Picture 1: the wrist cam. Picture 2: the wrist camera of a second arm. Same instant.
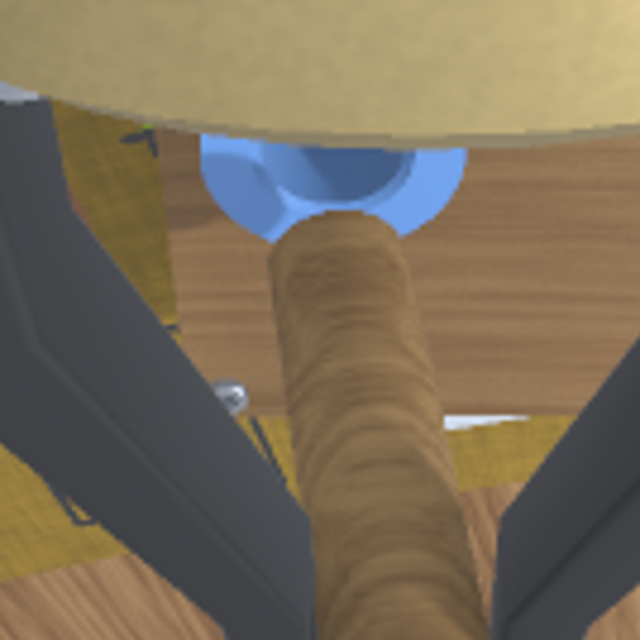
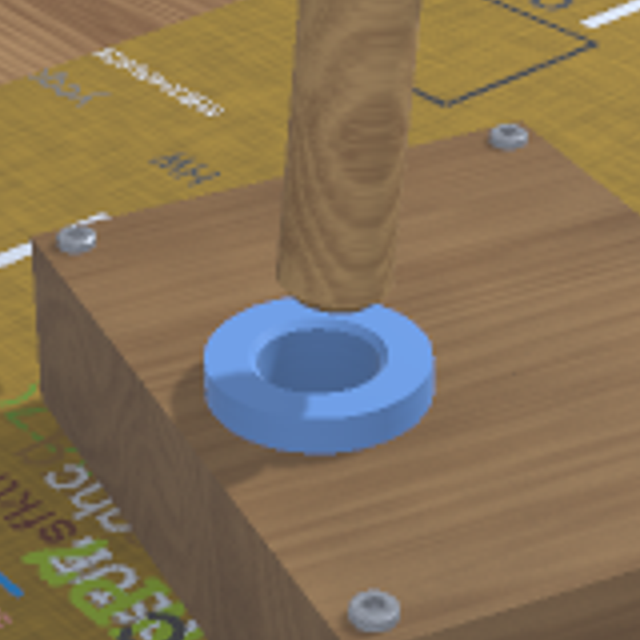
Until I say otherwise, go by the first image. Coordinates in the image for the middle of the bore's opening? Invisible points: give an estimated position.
(332, 155)
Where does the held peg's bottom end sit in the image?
(334, 250)
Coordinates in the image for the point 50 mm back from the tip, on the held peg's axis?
(397, 600)
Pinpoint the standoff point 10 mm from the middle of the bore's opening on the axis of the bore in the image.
(333, 208)
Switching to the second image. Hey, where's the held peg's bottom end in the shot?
(333, 293)
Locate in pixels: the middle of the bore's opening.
(318, 354)
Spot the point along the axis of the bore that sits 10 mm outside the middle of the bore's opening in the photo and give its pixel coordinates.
(317, 290)
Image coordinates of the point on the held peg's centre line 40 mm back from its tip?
(359, 10)
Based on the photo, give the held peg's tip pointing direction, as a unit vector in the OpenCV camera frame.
[-0.06, 0.94, 0.33]
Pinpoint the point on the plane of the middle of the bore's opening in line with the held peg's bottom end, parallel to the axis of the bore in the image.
(334, 371)
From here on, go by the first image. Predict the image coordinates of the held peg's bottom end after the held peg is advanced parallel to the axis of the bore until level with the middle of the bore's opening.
(334, 186)
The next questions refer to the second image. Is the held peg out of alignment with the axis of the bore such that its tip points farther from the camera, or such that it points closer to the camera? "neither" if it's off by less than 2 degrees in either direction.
closer
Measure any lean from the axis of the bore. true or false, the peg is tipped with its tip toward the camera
true
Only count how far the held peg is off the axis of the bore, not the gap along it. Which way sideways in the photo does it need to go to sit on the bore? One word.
left
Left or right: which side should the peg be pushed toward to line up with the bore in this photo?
left
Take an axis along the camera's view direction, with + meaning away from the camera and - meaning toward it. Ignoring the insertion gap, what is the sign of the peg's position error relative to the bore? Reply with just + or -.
-
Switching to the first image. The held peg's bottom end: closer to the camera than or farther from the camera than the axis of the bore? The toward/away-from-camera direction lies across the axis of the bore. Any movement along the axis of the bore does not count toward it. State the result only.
farther
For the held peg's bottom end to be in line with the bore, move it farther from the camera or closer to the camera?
closer
